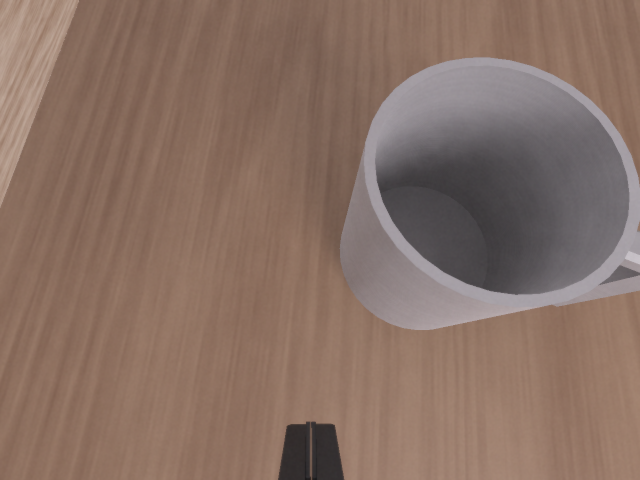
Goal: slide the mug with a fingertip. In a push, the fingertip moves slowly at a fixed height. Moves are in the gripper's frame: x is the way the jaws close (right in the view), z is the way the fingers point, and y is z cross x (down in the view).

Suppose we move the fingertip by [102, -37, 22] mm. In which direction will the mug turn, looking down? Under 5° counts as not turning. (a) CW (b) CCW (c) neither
c

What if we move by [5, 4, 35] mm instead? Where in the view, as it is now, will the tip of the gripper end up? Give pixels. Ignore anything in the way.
[324, 376]

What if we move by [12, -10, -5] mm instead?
[355, 415]

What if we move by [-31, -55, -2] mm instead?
[185, 257]

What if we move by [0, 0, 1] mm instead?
[310, 433]

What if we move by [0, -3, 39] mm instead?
[310, 353]

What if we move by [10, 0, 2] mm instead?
[345, 429]

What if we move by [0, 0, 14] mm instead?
[310, 402]
